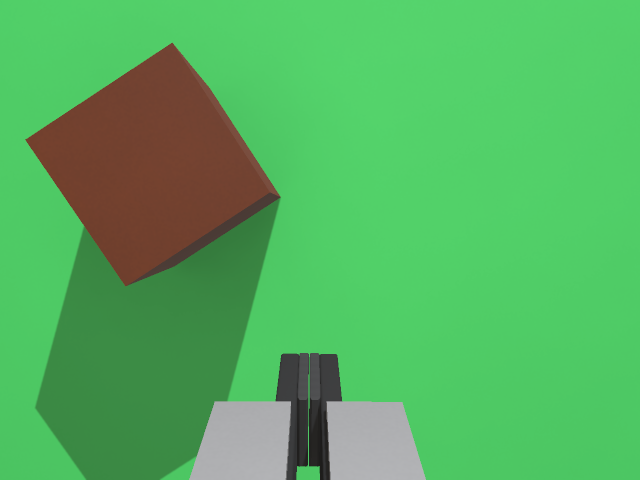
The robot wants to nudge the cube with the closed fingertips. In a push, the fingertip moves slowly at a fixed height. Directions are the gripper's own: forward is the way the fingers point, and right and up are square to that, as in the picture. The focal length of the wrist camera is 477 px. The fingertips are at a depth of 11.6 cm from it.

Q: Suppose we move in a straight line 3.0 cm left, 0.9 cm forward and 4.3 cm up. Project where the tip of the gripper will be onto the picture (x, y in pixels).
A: [183, 201]

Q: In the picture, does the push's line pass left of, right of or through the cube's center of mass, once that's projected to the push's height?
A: Through it

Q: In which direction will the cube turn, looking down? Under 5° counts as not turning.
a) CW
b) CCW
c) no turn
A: c
